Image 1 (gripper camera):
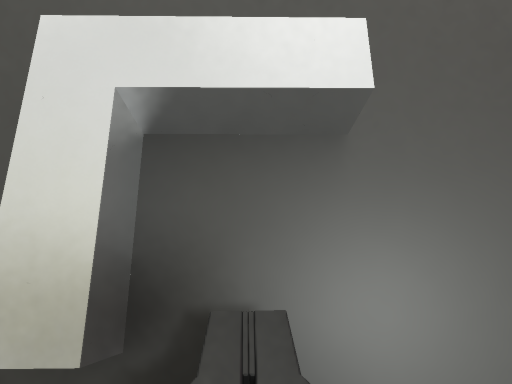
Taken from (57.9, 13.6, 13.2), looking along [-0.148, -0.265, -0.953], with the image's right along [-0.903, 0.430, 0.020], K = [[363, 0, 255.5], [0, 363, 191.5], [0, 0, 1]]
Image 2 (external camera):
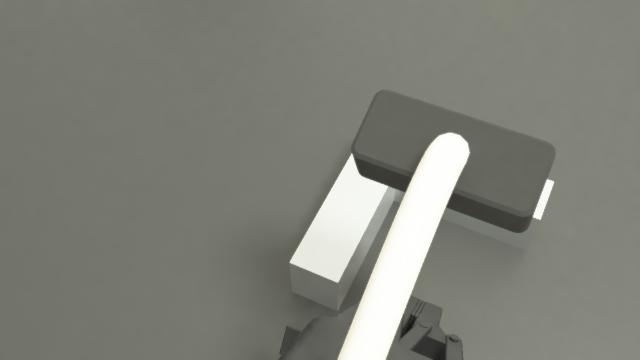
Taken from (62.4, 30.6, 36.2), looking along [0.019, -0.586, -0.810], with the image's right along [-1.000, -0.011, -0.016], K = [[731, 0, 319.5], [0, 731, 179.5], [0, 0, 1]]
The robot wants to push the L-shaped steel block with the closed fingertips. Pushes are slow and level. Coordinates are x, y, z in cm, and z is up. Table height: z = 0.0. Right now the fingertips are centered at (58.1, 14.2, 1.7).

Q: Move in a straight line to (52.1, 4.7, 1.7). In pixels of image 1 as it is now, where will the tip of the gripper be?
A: (285, 24)

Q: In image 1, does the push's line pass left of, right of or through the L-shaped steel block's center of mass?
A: Right of it

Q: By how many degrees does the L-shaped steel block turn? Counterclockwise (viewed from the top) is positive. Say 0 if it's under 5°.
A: 31
